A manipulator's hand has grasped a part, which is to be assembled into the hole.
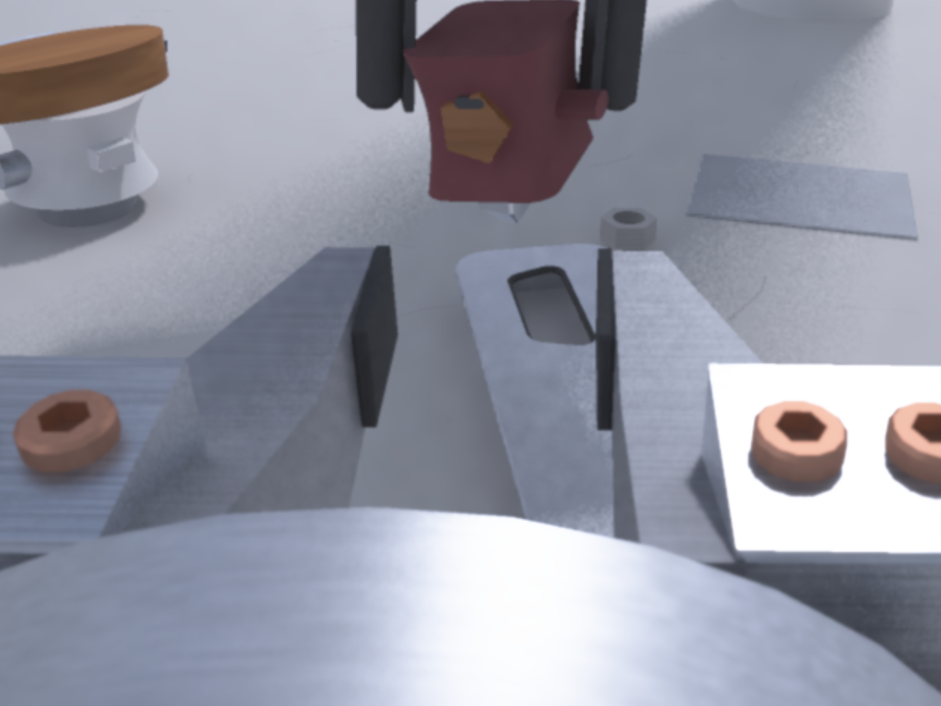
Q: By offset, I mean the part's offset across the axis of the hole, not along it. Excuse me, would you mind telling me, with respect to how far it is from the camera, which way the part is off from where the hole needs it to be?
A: Too near the camera
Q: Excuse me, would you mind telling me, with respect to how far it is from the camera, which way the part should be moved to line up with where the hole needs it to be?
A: Farther from the camera
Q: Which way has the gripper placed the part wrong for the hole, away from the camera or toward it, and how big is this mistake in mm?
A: Toward the camera, 2.6 mm.
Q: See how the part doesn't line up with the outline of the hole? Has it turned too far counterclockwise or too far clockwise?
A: clockwise
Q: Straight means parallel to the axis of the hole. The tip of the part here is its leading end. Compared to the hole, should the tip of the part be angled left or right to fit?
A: Left.
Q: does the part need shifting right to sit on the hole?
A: yes
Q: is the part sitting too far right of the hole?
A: no
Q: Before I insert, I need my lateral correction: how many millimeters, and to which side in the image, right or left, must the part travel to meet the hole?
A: 6.3 mm, right
